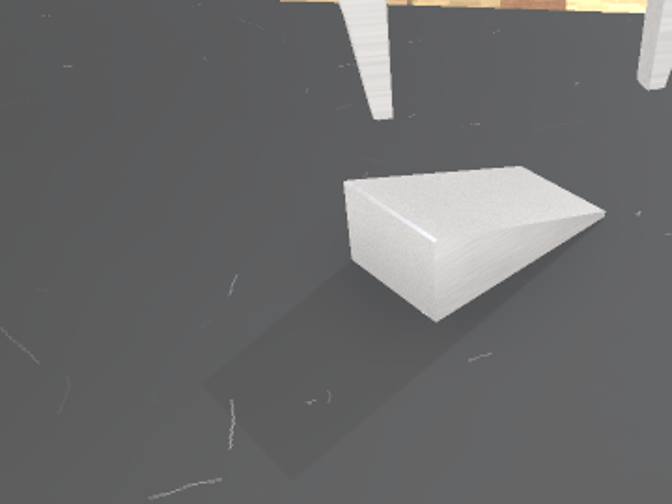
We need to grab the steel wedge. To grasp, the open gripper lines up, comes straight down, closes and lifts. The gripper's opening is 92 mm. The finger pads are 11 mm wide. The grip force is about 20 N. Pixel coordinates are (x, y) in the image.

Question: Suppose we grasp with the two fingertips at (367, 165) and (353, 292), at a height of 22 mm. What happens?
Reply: It slips out as the fingers close.
